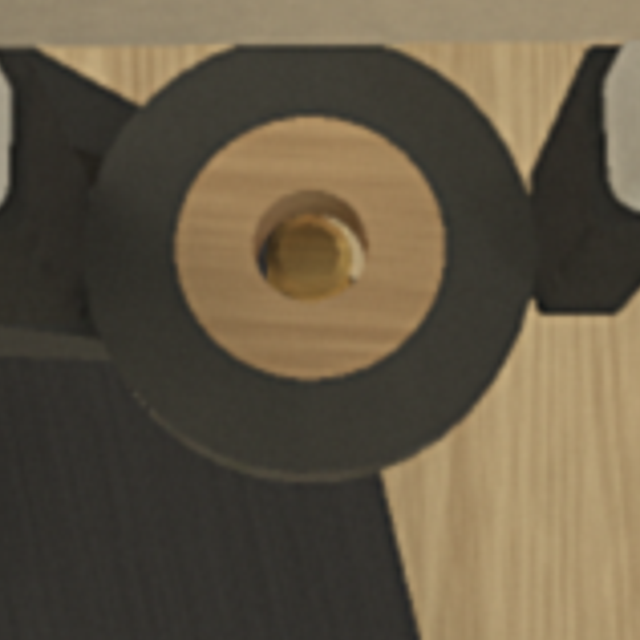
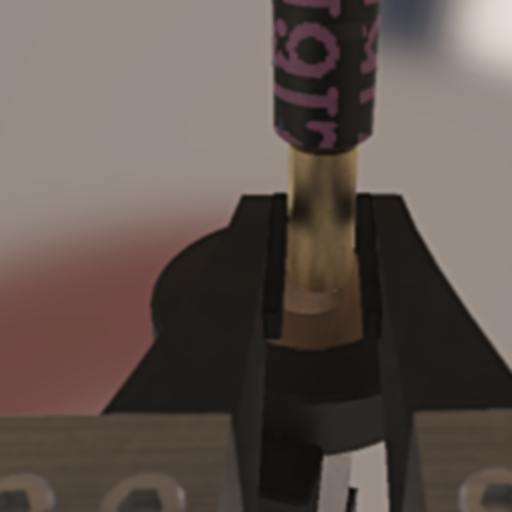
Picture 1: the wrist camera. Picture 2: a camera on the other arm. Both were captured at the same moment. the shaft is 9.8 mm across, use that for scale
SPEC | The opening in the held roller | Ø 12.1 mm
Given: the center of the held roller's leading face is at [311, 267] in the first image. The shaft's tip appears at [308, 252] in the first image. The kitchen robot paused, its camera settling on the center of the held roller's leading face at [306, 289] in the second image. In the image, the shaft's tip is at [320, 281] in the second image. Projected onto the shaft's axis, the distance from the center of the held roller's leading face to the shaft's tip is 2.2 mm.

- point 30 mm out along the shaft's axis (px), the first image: [306, 165]
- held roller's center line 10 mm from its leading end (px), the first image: [310, 246]
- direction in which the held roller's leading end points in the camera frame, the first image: [-0.02, 0.26, 0.97]
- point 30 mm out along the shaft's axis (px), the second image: [317, 422]
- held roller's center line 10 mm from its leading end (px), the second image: [302, 339]
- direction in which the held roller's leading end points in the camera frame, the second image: [0.08, -0.87, -0.49]
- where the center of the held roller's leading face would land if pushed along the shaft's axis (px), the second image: [306, 278]
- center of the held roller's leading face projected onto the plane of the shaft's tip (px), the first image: [311, 273]
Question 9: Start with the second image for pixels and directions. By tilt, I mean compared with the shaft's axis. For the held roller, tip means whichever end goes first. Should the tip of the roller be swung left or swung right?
It should be swung left.
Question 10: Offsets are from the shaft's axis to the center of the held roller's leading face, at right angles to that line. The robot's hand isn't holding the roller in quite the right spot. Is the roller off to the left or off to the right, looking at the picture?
It's off to the left.
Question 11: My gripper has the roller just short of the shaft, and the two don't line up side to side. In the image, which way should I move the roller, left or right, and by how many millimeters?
Right, 2.2 mm
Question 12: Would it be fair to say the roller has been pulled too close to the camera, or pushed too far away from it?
pushed
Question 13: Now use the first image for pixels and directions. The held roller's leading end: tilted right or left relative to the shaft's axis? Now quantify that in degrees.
0 degrees
